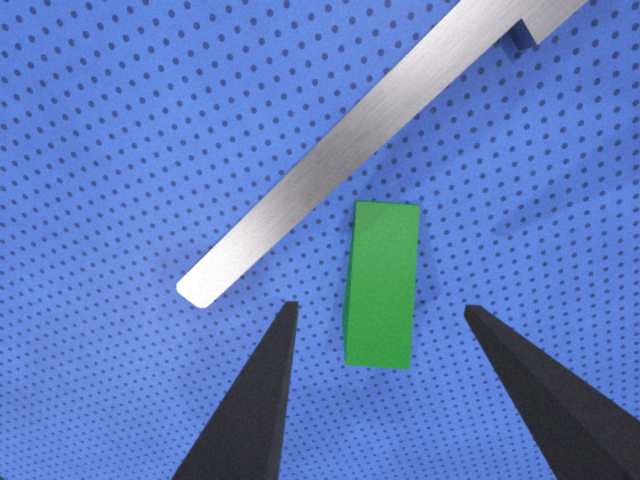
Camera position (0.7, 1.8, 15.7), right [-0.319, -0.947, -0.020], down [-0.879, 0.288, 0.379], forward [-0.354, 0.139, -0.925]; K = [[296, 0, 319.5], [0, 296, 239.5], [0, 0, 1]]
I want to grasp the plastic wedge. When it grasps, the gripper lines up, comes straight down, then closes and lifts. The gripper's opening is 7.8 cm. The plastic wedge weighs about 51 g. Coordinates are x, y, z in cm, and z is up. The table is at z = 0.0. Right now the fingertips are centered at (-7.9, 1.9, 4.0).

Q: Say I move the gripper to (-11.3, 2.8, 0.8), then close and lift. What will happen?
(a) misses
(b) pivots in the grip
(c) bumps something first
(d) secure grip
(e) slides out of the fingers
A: d

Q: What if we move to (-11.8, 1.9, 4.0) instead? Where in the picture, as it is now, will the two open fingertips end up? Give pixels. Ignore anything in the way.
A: (324, 366) and (475, 369)

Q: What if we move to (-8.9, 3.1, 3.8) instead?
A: (283, 326) and (442, 330)

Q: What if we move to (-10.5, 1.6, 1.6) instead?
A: (323, 315) and (460, 318)

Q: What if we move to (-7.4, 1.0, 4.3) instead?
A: (314, 295) and (487, 298)

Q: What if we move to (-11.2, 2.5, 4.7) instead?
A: (309, 370) and (469, 374)

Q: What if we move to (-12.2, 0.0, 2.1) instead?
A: (359, 338) and (496, 341)

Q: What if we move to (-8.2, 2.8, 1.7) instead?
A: (289, 289) and (432, 292)
